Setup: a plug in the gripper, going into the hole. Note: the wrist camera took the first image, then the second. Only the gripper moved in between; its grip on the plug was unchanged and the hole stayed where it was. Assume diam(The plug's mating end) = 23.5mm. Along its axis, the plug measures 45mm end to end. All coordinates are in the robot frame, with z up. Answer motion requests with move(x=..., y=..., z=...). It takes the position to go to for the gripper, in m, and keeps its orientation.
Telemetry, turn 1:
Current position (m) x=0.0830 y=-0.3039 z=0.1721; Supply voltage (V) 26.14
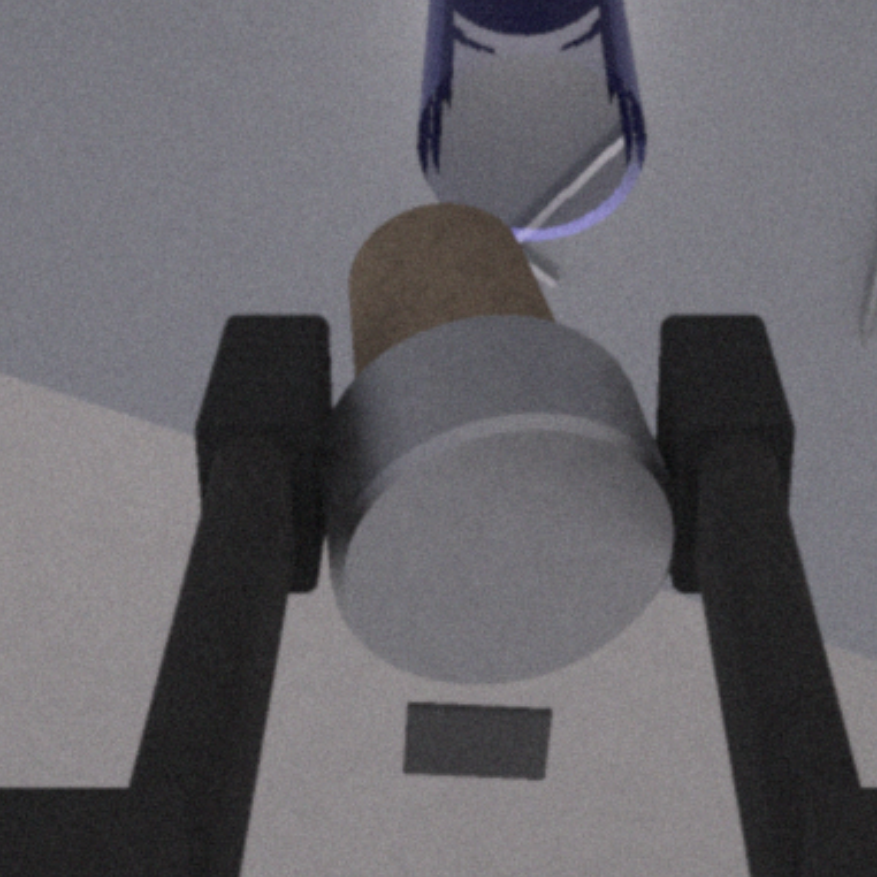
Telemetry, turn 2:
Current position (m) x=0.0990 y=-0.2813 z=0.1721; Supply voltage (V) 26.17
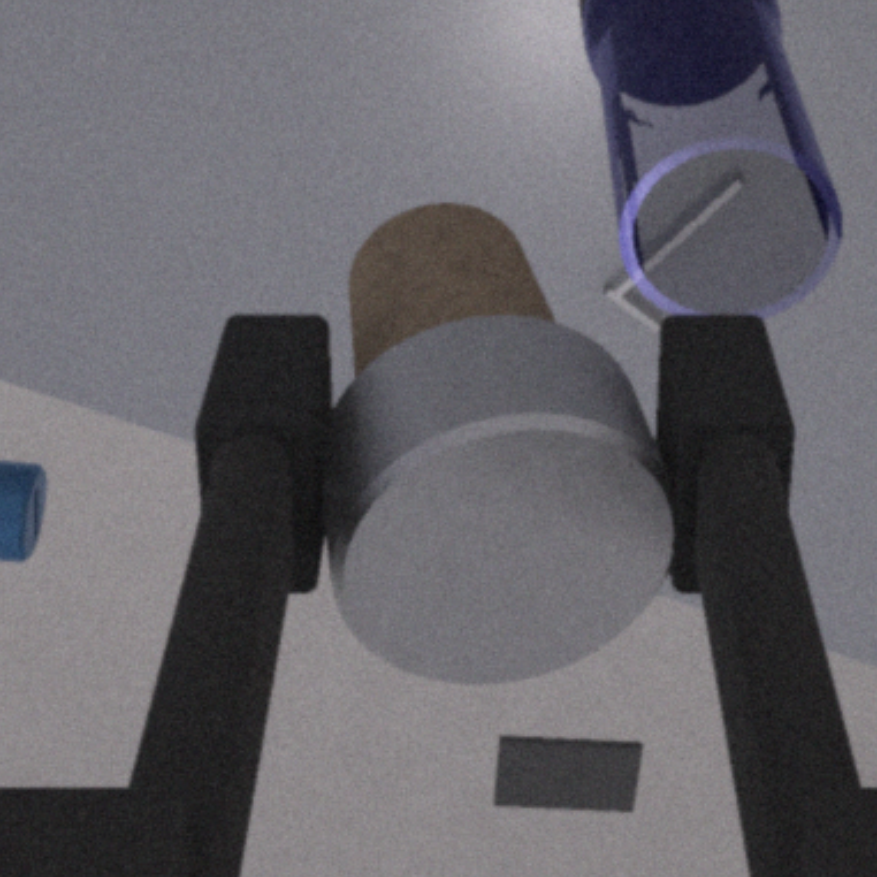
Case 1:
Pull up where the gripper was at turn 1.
x=0.0830 y=-0.3039 z=0.1721
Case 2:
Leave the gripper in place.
move(x=0.0990, y=-0.2813, z=0.1721)
